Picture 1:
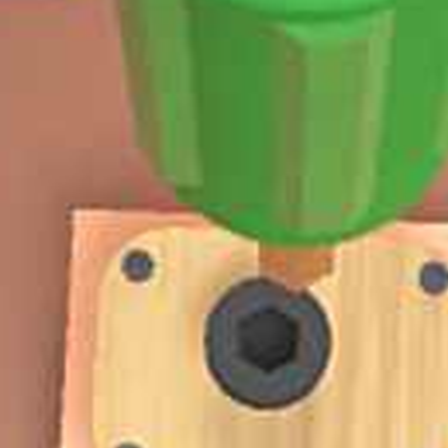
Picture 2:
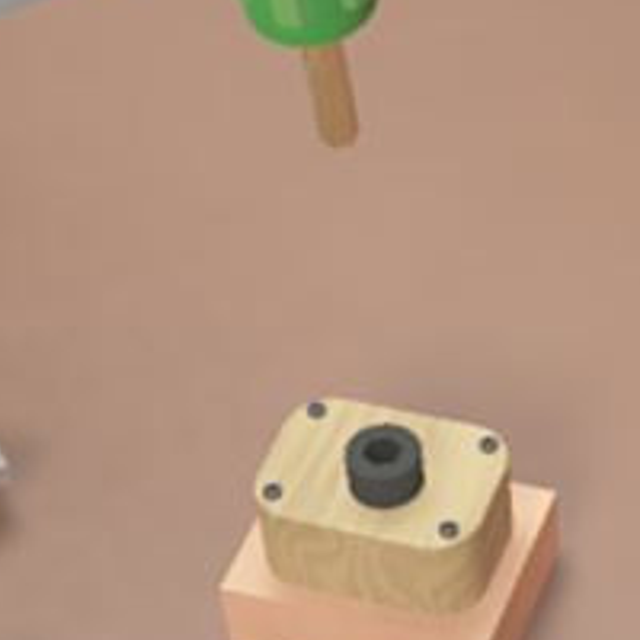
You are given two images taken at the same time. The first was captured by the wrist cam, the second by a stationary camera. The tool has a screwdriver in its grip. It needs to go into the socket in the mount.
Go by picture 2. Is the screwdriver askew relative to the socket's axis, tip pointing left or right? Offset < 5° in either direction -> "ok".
ok
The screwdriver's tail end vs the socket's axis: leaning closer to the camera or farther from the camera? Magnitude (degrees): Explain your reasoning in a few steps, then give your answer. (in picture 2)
If it were straight, the screwdriver would be seen about 51° from end-on
It's seen about 41° from end-on
Its tail end leans 51 - 41 = 10° closer to the camera, so its tip points farther from the camera
Final answer: Closer, 10°
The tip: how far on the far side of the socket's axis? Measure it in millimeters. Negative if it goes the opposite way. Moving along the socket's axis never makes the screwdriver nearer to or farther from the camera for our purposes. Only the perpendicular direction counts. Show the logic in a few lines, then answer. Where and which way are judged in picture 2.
Tip at (339, 135), socket at (382, 449)
Gap along the axis ≈ 86.1 mm
Pushed straight in, it lands at (379, 449)
Its miss has a component of 1.2 px farther from the camera
Scale that way ≈ 3.36 px/mm
Offset = 1.2 / 3.36 = 0.4 mm
Final answer: +0.4
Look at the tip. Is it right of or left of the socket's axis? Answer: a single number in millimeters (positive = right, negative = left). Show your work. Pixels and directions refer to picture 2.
Tip at (339, 135), socket at (382, 449)
Gap along the axis ≈ 86.1 mm
Pushed straight in, it lands at (379, 449)
Its miss has a component of 3.5 px left
Scale that way ≈ 4.72 px/mm
Offset = 3.5 / 4.72 = 0.7 mm
Final answer: -0.7
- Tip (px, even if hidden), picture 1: (295, 252)
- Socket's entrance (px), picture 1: (268, 339)
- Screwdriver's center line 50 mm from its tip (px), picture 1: (300, 36)
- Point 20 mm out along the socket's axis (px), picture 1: (271, 324)
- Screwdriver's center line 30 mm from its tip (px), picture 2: (318, 30)
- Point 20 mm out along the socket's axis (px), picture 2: (374, 382)
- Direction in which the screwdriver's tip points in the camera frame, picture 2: [0.08, 0.59, 0.80]
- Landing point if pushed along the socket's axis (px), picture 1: (274, 340)
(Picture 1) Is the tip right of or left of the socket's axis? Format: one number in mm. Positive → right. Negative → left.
+0.8
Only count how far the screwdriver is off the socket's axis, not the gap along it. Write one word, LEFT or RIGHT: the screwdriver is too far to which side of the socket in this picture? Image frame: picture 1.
RIGHT
